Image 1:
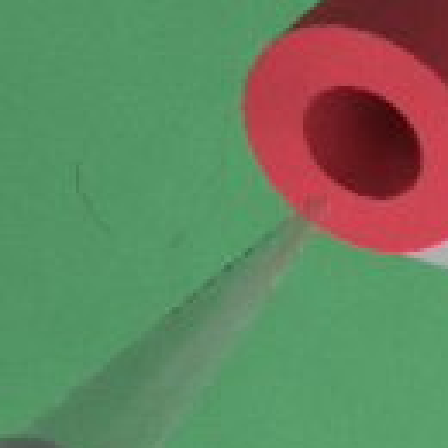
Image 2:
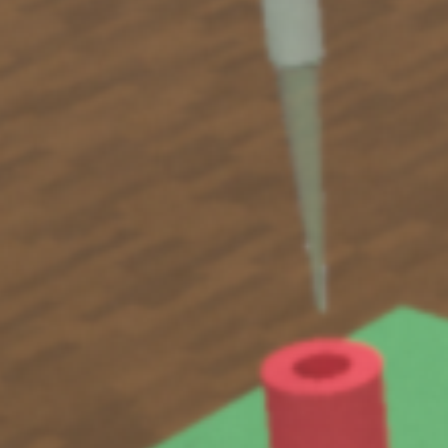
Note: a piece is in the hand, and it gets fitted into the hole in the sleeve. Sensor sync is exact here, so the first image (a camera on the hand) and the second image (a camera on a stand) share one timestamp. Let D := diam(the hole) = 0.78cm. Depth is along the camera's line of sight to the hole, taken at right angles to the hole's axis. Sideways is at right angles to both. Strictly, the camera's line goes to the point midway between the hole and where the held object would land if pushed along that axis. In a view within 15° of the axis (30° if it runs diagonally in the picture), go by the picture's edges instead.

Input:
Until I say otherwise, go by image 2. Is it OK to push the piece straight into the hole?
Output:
Yes. It's lined up and straight, so guide it straight in.
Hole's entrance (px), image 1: (363,143)
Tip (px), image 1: (321,203)
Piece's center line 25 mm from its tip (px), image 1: (143,390)
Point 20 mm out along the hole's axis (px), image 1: (241,272)
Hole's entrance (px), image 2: (322,366)
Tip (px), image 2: (321,309)
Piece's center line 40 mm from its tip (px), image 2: (292,21)
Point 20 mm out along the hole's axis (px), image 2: (308,228)
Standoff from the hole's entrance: 8.4 mm
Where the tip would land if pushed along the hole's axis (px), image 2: (327,366)
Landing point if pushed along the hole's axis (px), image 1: (368,153)
